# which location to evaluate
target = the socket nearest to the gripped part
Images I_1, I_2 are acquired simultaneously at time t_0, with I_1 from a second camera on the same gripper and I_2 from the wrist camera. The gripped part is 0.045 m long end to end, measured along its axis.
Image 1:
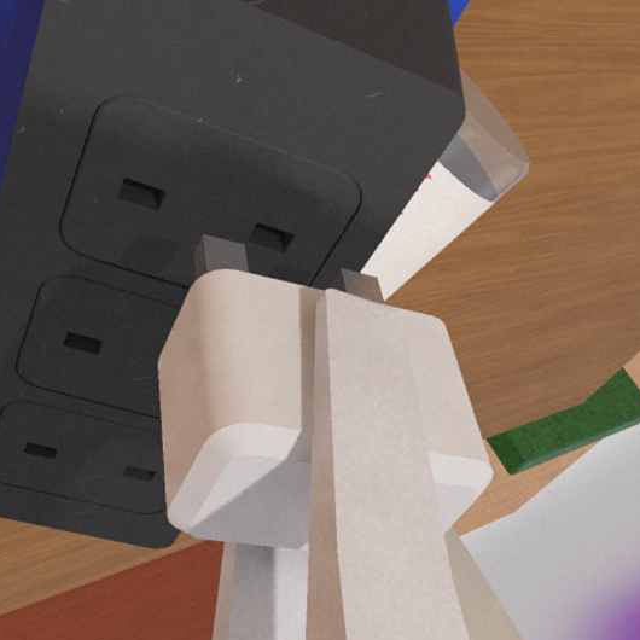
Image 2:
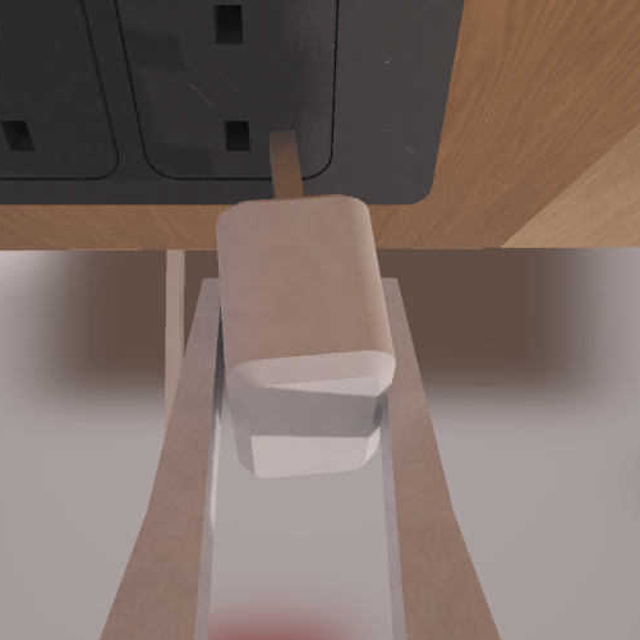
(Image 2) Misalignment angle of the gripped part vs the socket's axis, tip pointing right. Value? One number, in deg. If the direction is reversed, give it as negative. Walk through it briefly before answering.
Tip at (283, 189)
30 mm back along its center line: (300, 343)
If it were straight, that would be at (280, 331)
The difference has a component of 21.9 px right
At about 6.71 px/mm, that's 21.9 / 6.71 = 3.3 mm
Its back end leans asin(3.3 / 30) = 6° that way, so its tip points left
Final answer: -6

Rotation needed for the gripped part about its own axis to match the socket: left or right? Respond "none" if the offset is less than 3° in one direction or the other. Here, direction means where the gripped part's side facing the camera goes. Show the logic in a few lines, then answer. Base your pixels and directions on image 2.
Across its tip, its midline runs from (271, 190) to (294, 188)
Matched to the socket, that would run from (271, 190) to (294, 188)
So it's rolled about 0°
Final answer: none

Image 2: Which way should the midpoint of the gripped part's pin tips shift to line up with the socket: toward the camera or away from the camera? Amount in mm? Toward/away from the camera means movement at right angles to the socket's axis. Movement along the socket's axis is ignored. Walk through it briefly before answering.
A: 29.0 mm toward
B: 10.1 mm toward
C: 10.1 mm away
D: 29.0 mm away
Image 2: tip at (283, 189), socket at (232, 84)
Image 1: tip at (288, 264), socket at (208, 216)
Let g be the gap along the axis, d the offset away from image 2's camera, and s the offset to the right in image 2
s ≈ 9.2 mm
In image 2 it looks 16.0 mm out along the axis: 0.59 g + 0.8 d - 0.04 s = 16.0
In image 1 it looks 12.5 mm across the axis (right is positive): 0.94 d + 0.33 s = 12.5
Solving: g = 14.1 mm, d = 10.1 mm
Final answer: B

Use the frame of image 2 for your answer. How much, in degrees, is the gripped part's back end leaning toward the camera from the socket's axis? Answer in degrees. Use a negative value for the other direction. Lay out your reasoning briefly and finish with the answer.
Tip at (283, 189)
30 mm back along its center line: (300, 343)
If it were straight, that would be at (280, 331)
The difference has a component of 12.9 px away from the camera
At about 4.03 px/mm, that's 12.9 / 4.03 = 3.2 mm
Its back end leans asin(3.2 / 30) = 6° that way, so its tip points toward the camera
Final answer: -6

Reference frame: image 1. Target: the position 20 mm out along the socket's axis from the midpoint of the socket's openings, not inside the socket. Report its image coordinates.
(199, 308)

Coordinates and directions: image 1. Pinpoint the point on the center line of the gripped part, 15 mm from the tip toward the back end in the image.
(301, 336)

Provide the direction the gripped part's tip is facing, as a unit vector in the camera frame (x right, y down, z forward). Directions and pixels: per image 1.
[-0.15, -0.77, 0.62]

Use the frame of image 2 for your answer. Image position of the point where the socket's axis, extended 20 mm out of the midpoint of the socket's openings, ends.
(226, 164)

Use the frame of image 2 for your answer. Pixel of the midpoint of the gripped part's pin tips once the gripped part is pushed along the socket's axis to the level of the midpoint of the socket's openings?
(283, 134)

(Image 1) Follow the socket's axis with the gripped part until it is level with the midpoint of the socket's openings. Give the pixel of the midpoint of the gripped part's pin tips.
(289, 201)

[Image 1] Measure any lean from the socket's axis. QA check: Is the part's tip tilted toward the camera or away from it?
The tip is tilted 3° away from the camera.

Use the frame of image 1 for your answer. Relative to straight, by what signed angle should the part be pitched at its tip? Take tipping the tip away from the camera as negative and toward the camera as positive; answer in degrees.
+3°
